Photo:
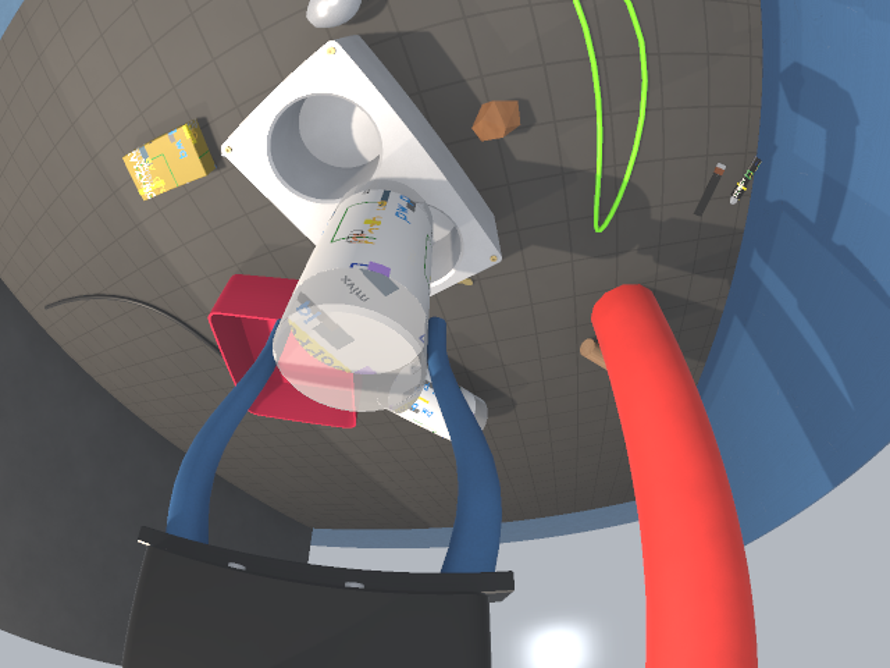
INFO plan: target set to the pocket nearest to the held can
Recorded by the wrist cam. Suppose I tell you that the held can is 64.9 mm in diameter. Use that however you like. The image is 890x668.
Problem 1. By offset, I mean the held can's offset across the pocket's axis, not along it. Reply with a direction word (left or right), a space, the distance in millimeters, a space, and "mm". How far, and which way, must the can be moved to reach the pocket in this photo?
right 20 mm

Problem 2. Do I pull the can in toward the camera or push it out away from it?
Push it out away from the camera, 18 mm.

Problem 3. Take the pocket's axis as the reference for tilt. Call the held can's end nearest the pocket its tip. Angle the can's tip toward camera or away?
toward

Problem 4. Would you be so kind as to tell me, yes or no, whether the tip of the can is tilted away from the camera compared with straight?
Yes

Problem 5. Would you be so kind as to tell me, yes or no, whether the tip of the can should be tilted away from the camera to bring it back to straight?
No
